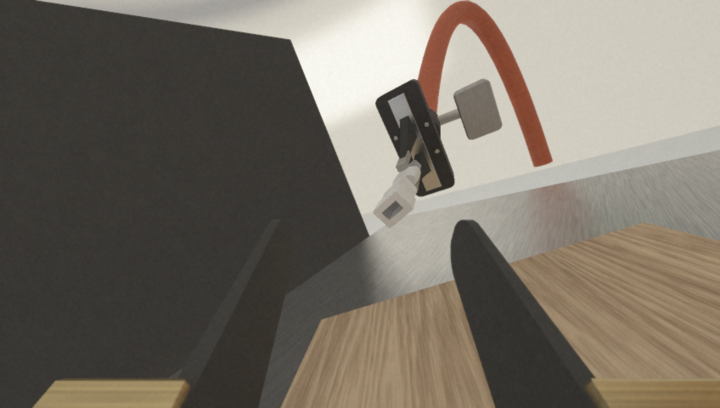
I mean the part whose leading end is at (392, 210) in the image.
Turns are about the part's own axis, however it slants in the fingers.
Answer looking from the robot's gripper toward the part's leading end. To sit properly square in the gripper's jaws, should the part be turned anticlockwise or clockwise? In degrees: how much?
23° anticlockwise
